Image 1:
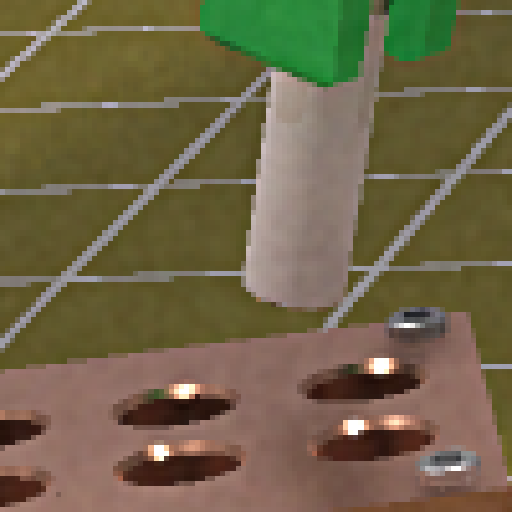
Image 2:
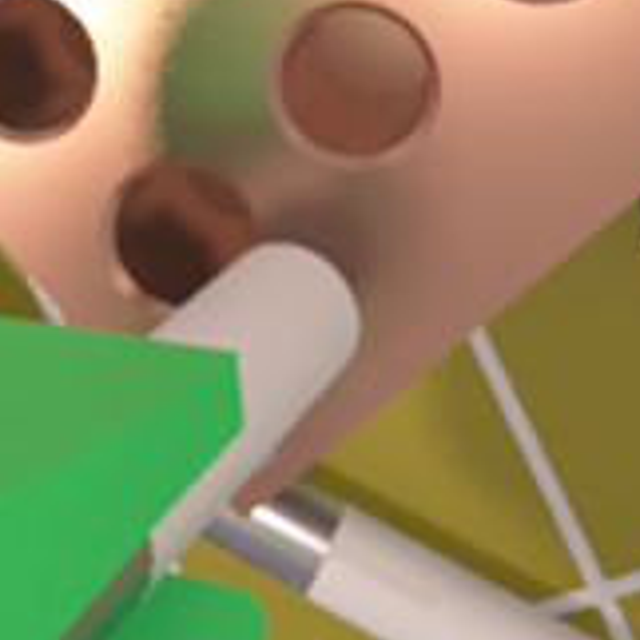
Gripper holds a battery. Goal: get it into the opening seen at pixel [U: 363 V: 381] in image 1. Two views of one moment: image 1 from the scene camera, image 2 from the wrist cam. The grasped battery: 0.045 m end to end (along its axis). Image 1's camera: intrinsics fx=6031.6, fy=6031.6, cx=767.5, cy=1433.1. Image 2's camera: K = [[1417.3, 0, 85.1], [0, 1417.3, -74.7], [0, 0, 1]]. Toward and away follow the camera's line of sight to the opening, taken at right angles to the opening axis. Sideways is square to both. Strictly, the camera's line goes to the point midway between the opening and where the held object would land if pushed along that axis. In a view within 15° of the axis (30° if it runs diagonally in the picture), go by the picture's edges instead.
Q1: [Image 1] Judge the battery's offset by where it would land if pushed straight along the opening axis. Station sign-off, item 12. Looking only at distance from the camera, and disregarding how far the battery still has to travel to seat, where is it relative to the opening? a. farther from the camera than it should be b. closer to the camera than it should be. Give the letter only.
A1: a
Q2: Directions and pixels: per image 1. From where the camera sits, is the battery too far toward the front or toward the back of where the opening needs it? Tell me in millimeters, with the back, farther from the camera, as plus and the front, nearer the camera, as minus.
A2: +8.7 mm
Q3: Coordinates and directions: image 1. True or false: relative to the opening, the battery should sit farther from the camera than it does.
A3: False
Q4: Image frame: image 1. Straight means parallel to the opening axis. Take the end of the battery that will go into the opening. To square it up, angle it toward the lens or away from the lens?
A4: Toward the lens
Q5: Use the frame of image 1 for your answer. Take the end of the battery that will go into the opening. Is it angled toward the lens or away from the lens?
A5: Away from the lens
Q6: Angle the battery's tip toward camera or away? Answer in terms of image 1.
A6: toward
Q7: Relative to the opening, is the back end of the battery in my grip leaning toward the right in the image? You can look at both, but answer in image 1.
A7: Yes
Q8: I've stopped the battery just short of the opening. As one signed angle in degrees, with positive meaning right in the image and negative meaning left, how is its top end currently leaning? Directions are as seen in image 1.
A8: 15°
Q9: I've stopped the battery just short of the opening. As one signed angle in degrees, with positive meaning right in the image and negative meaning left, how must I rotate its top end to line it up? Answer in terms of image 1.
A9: -15°
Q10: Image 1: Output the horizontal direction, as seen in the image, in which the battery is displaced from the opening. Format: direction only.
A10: left
